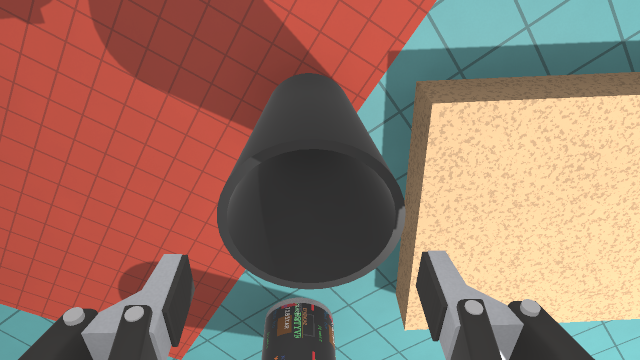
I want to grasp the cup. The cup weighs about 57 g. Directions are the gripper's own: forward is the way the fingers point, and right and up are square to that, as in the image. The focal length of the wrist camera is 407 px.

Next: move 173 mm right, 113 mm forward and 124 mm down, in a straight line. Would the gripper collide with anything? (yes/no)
yes

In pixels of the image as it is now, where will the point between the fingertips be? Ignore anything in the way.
[541, 278]

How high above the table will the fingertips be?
3 mm

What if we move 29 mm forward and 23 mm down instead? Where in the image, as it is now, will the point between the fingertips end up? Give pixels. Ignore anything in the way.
[306, 260]

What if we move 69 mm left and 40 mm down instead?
[119, 351]

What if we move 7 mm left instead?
[285, 270]

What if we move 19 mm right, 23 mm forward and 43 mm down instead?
[350, 303]

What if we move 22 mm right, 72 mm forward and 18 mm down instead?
[349, 192]

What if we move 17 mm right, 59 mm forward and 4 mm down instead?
[343, 183]
